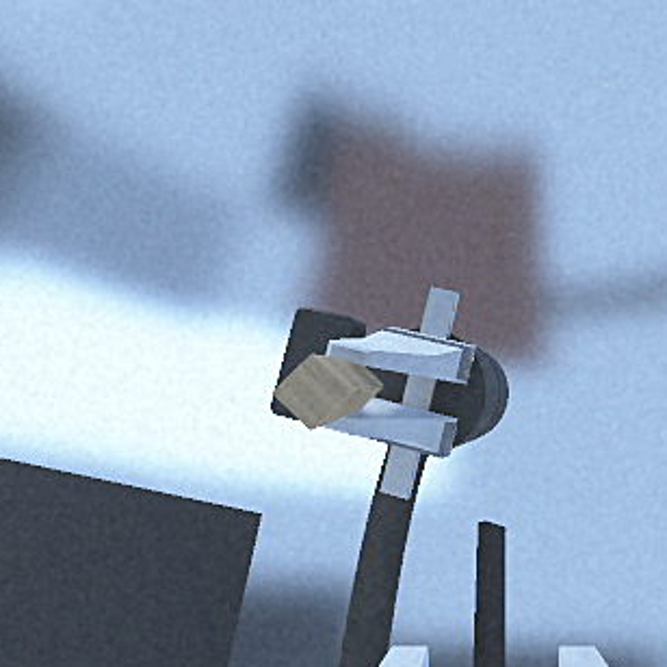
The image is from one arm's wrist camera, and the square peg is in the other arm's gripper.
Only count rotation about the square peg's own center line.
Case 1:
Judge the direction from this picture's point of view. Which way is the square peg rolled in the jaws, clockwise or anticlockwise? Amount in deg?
30.8° clockwise
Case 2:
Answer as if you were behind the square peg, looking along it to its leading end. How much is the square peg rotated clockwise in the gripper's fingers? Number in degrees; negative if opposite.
-30.8
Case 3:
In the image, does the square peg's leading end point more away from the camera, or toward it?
toward
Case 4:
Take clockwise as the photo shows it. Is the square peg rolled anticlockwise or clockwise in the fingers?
clockwise
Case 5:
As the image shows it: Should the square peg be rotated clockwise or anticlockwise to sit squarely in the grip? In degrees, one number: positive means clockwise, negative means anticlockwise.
-30.8
